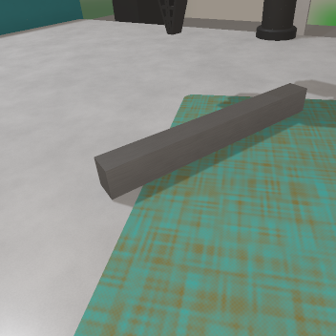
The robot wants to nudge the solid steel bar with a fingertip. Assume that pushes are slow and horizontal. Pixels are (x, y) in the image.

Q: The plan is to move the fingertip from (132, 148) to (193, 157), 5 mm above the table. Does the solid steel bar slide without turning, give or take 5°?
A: No
